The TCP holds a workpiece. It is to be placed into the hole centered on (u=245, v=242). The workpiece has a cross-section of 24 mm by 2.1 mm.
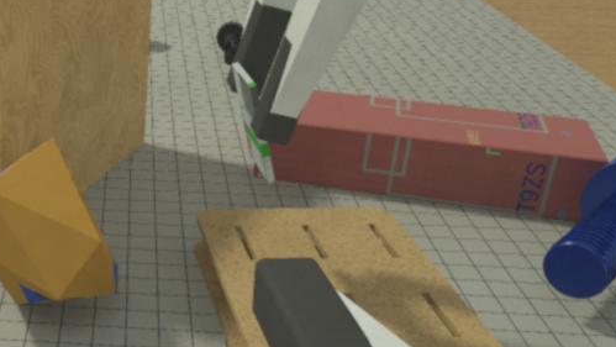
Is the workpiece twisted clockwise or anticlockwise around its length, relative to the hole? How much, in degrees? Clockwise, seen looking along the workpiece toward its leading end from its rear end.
0°

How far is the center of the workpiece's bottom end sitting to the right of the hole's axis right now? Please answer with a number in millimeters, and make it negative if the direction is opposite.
+3

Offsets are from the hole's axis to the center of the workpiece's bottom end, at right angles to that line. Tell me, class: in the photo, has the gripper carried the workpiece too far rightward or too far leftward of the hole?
It has carried it too far rightward.

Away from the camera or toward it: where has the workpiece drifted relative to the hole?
Toward it

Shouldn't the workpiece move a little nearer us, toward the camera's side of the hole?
No
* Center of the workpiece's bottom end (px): (261, 167)
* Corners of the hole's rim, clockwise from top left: (233, 225), (240, 225), (257, 259), (250, 259)
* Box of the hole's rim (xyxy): [233, 225, 257, 259]
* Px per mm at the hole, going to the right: 3.0
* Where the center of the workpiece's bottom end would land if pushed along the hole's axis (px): (251, 258)
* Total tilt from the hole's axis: 16°
